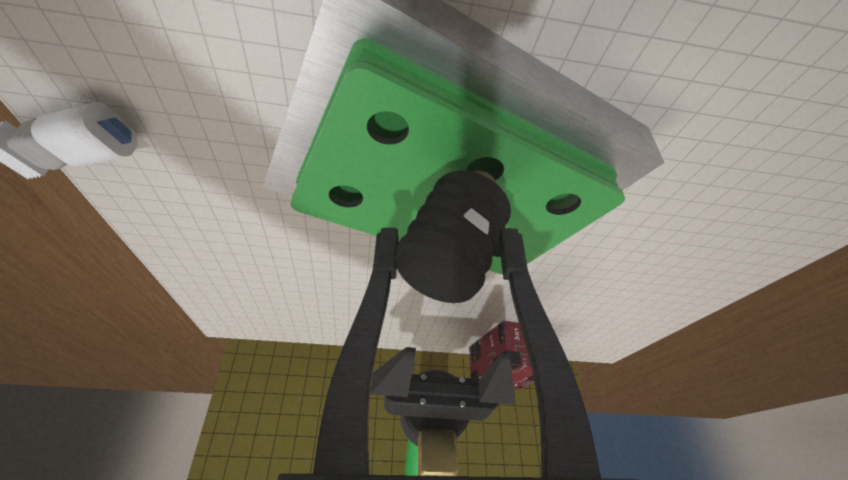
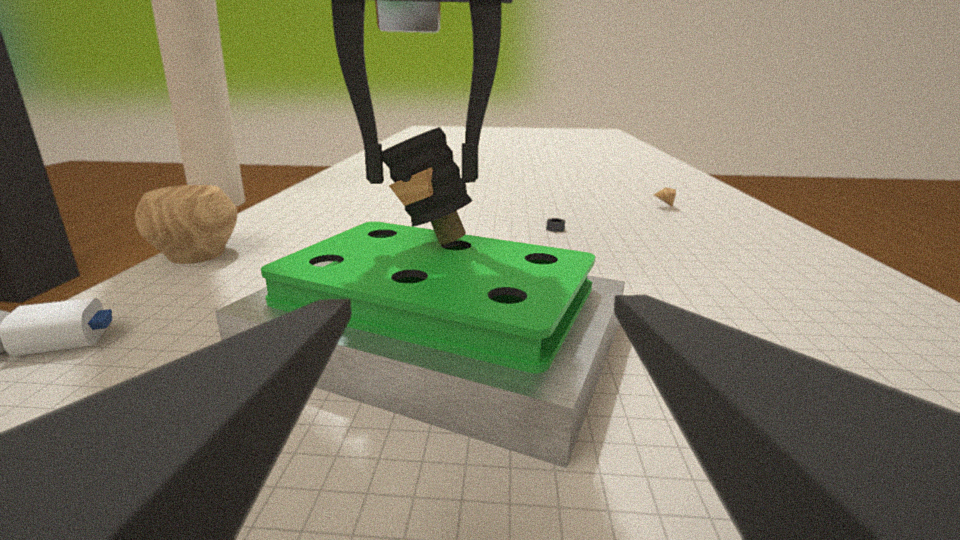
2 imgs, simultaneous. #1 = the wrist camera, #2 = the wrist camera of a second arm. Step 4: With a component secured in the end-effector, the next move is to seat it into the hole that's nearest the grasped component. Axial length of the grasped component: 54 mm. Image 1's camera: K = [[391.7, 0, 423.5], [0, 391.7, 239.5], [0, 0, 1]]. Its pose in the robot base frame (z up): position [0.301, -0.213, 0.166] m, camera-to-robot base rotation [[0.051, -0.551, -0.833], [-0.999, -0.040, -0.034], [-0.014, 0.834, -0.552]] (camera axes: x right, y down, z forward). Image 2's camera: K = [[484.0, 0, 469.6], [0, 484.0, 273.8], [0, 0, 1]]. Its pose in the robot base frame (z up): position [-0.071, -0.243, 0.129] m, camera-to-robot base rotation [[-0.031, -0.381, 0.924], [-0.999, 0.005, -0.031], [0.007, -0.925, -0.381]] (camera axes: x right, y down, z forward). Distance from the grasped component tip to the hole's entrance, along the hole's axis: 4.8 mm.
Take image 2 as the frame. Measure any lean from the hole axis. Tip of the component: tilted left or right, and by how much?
Right by 23°
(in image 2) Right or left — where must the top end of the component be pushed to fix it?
It must be pushed to the right.
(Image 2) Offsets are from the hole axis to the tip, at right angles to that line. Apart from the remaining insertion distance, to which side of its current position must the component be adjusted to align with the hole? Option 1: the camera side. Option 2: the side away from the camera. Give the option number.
2
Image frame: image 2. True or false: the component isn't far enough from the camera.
True
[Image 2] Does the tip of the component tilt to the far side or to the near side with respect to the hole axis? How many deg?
near side, 8 degrees
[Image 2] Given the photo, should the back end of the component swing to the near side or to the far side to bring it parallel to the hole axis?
near side
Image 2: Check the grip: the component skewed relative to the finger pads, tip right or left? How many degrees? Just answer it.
right, 22 degrees
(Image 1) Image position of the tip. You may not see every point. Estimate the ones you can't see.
(480, 184)
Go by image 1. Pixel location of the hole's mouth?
(485, 170)
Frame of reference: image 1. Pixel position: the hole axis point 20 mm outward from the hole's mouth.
(488, 206)
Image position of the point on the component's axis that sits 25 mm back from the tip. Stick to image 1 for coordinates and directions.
(462, 220)
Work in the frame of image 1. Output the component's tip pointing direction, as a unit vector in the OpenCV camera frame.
[0.39, -0.68, 0.62]
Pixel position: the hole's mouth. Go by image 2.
(456, 245)
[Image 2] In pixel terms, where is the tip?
(453, 238)
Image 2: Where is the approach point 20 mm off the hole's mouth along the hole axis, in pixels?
(456, 208)
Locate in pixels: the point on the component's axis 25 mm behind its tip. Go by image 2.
(434, 194)
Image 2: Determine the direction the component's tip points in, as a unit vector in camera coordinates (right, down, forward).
[0.38, 0.89, 0.25]
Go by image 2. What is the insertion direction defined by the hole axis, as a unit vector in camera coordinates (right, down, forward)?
[-0.01, 0.92, 0.38]
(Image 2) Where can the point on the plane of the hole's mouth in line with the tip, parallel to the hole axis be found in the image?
(453, 247)
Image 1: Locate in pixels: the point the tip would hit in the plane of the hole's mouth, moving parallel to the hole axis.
(480, 176)
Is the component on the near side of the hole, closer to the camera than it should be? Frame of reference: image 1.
No
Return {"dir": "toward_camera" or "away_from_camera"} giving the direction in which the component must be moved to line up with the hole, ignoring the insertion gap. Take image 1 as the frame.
{"dir": "toward_camera"}
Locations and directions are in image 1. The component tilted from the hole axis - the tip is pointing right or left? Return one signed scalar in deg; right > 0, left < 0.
20
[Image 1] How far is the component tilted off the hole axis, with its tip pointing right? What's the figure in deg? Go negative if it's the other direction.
20
